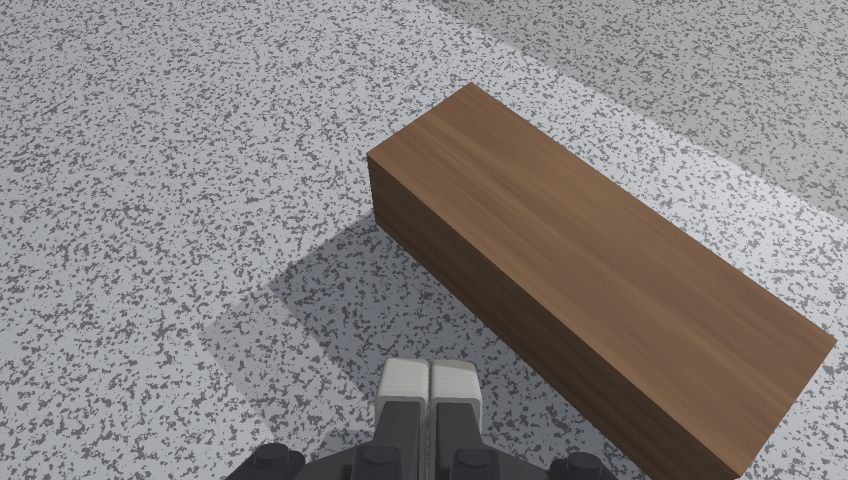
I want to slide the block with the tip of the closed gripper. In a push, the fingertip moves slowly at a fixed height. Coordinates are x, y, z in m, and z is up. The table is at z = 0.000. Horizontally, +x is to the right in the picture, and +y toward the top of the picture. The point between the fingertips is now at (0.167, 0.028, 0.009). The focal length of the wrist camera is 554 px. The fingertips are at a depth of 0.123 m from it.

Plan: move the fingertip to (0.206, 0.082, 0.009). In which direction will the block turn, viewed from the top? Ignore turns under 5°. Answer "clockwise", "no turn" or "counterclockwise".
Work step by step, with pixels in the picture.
The push goes from (428, 404) to (569, 207).
In the picture, it goes mostly up.
The center of mass is at (562, 270). Projected to the push's height, it's at (557, 282).
The push's line passes left of the center of mass.
Pushing up, left of the center of mass, turns it clockwise.
Answer: clockwise
